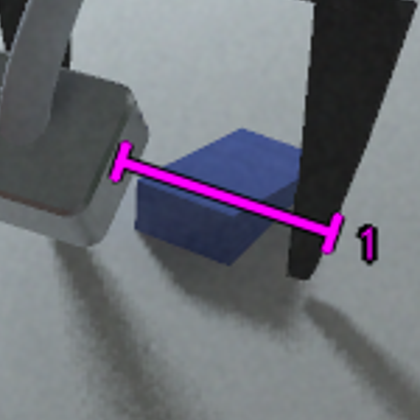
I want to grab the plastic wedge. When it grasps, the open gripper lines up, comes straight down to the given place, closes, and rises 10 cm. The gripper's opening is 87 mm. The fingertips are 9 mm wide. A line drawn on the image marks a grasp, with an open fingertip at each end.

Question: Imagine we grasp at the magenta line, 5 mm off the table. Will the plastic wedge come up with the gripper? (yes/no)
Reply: yes
